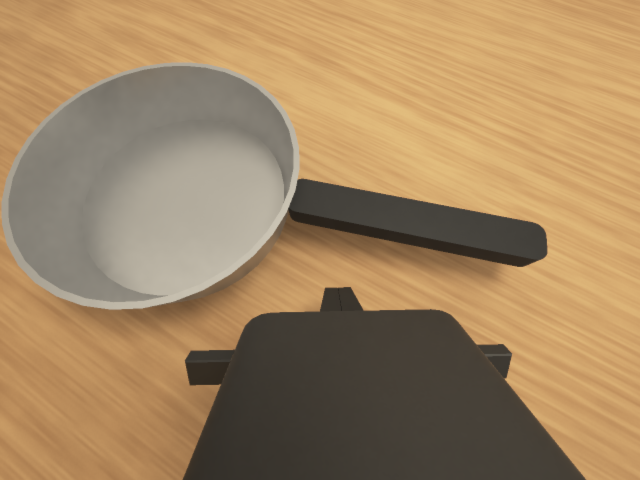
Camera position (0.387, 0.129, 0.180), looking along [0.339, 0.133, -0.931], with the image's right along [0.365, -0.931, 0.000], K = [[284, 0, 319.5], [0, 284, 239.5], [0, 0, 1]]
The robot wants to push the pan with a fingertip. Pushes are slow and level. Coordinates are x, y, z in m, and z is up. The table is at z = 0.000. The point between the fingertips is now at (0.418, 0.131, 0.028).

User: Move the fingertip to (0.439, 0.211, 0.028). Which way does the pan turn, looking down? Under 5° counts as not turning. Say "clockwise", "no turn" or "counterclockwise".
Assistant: no turn

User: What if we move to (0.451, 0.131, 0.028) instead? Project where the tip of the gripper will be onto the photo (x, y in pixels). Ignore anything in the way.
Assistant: (357, 239)

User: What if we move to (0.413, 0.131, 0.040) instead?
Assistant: (336, 297)

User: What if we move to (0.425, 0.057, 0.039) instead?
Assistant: (490, 330)

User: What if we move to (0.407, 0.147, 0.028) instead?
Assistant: (302, 300)

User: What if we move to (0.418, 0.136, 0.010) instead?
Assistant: (327, 295)

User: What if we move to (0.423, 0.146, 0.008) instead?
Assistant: (316, 282)

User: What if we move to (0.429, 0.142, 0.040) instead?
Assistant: (326, 261)

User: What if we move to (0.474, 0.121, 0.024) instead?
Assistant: (383, 214)
